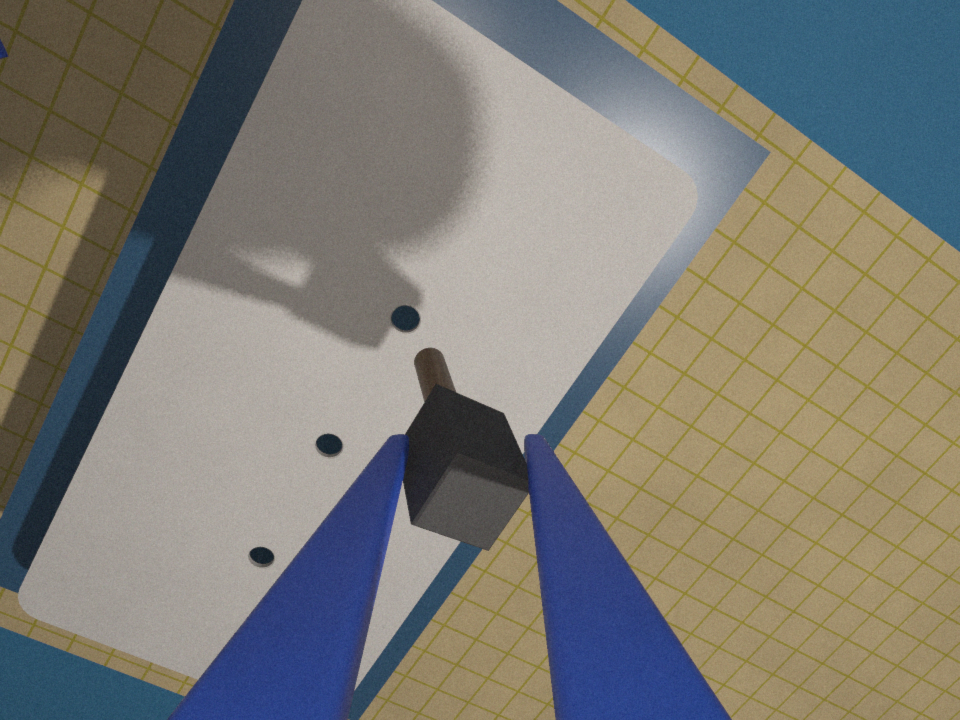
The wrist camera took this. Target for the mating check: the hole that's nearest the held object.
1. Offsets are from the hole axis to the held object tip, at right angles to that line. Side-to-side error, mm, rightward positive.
6.5 mm
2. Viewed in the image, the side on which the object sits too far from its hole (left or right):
Right
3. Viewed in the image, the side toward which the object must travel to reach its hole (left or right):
Left
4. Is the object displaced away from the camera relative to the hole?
Yes
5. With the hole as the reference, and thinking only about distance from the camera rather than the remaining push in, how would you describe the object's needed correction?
Closer to the camera
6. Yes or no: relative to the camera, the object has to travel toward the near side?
Yes
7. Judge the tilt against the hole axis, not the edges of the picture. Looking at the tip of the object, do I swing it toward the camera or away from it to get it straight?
Away
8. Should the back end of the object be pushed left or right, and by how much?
Left, 8°
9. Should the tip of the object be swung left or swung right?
It should be swung right.
